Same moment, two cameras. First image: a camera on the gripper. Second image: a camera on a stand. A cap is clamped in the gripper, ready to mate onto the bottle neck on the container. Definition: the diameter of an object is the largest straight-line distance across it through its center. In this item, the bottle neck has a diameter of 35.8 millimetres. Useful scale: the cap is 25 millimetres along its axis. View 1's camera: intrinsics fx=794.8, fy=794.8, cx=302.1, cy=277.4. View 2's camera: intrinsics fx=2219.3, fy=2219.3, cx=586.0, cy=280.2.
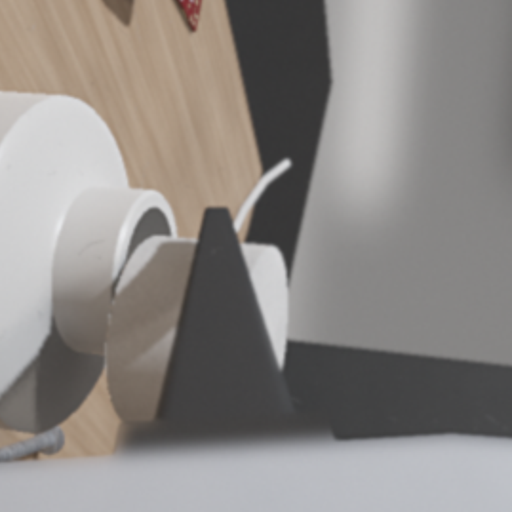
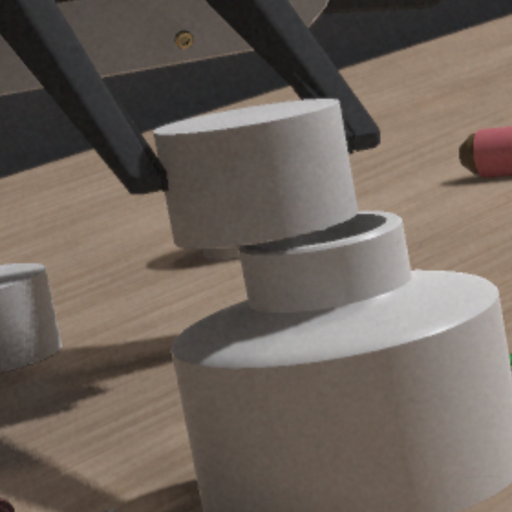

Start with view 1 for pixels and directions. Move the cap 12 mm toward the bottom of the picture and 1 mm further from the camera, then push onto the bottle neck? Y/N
No. That move goes the wrong way. Tilt the cap's tail end 2° further from the camera, pivoting on its leading end. Move the cap 12 mm toward the top of the picture and 1 mm further from the camera. Then push it straight on.
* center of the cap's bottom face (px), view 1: (149,331)
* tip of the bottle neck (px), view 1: (150,275)
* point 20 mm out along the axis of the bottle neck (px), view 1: (241,284)
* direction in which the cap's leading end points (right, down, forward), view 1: [-0.97, -0.10, 0.21]
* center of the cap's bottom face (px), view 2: (266,228)
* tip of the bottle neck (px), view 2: (319,230)
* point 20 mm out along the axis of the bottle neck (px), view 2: (303,140)
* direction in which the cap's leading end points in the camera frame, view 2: [0.15, 0.97, 0.19]
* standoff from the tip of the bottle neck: 2 mm
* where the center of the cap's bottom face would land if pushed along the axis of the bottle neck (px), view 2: (268,236)
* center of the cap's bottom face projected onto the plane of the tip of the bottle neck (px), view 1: (140,330)
